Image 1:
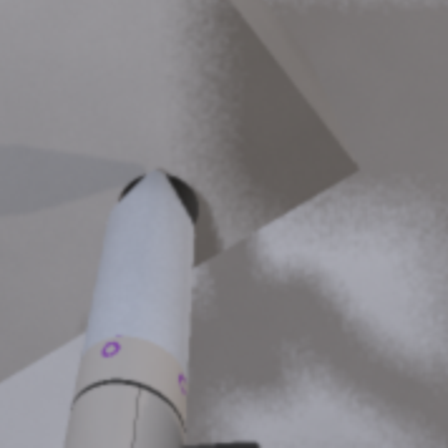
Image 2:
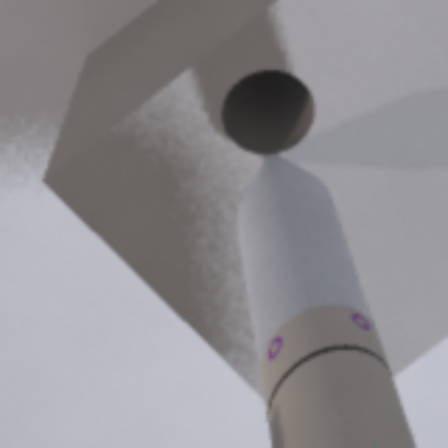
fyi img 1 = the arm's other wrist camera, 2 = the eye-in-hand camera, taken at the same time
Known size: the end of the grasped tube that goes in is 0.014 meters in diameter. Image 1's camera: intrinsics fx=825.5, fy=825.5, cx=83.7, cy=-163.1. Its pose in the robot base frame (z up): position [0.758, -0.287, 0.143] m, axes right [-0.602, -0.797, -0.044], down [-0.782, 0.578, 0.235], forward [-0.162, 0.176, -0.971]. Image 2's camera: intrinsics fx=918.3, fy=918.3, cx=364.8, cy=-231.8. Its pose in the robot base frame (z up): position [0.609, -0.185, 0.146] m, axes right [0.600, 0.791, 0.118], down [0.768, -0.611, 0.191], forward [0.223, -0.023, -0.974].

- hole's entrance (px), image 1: (158,208)
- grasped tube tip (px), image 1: (156,179)
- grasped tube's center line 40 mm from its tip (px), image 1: (131,383)
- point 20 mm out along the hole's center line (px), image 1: (163,295)
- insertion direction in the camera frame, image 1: [0.04, -0.24, 0.97]
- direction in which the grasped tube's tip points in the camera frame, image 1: [0.16, -0.26, 0.95]
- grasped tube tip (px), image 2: (273,164)
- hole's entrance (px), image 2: (268,112)
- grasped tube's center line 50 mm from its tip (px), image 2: (340,437)
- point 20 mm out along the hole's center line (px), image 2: (270,194)
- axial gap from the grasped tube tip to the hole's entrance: 2.2 mm
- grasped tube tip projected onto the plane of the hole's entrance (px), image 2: (272,156)
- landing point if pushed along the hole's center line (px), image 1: (156,171)

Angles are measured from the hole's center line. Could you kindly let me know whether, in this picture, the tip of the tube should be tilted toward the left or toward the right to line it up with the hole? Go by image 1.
The tip should be tilted toward the left.

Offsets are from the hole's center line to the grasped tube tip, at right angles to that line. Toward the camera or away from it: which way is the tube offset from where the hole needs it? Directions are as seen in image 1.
Toward

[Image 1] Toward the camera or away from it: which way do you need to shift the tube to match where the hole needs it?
Away

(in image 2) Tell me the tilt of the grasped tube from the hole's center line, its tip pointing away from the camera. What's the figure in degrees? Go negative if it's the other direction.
2

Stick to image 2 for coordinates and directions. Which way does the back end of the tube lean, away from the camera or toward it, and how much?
Toward the camera, 2 degrees.
